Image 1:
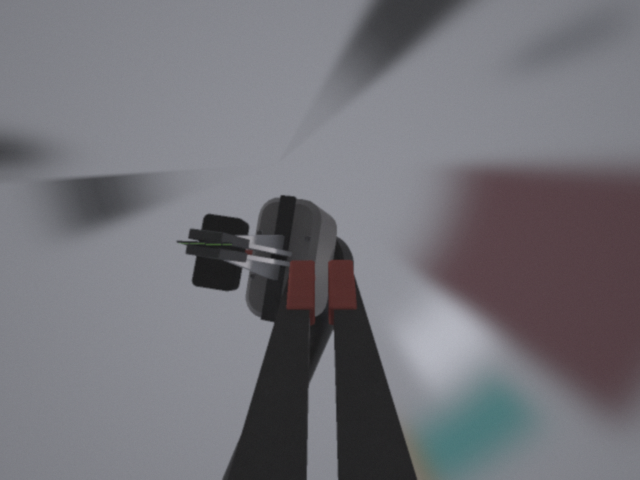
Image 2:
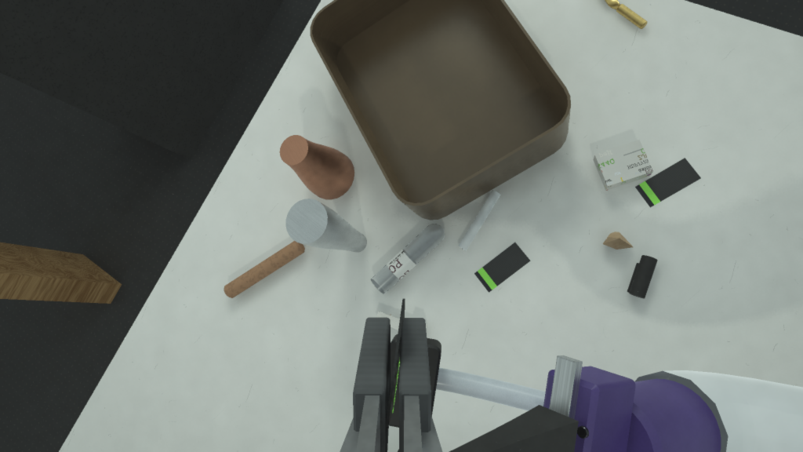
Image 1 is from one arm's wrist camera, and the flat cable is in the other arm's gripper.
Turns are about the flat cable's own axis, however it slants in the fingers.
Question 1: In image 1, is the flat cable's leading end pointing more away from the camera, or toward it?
toward

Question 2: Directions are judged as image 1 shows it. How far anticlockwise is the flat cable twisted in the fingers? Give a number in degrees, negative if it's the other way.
7
